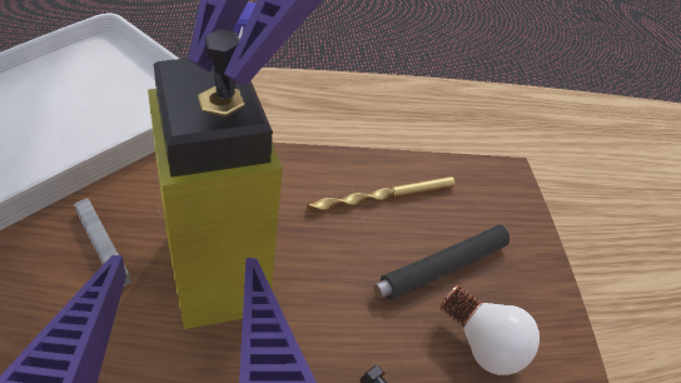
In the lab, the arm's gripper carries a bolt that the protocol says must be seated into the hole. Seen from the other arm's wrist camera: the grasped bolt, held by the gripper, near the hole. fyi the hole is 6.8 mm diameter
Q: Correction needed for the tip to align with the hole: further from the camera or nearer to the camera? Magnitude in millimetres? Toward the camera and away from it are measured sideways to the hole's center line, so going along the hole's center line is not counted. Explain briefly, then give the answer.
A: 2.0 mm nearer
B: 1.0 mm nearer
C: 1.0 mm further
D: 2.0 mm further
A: Tip at (225, 93), hole at (220, 98)
Gap along the axis ≈ 0.6 mm
Pushed straight in, it lands at (225, 94)
Its miss has a component of 3.7 px further from the camera
Scale that way ≈ 1.87 px/mm
Offset = 3.7 / 1.87 = 2.0 mm
So: A
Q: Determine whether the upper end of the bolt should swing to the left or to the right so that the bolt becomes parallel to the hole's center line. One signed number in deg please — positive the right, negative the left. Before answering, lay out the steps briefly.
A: Tip at (225, 93)
20 mm back along its center line: (222, 42)
If it were straight, that would be at (225, 37)
The difference has a component of 3.2 px to the left
At about 3.48 px/mm, that's 3.2 / 3.48 = 0.9 mm
Its upper end leans asin(0.9 / 20) = 3° that way, so its tip points to the right
So: 3
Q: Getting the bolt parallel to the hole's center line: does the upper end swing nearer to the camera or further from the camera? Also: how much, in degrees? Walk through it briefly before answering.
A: If it were straight, the bolt would be seen about 55° from end-on
It's seen about 46° from end-on
Its upper end leans 55 - 46 = 9° nearer to the camera, so its tip points further from the camera
So: further, 9°
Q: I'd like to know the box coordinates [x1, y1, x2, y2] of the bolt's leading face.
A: [216, 86, 235, 99]
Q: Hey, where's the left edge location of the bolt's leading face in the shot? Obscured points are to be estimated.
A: (216, 93)
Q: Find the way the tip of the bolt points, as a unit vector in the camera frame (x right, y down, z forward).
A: [0.01, 0.64, 0.77]
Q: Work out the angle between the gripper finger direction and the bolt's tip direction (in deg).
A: 55°
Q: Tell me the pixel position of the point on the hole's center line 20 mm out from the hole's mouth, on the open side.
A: (220, 42)
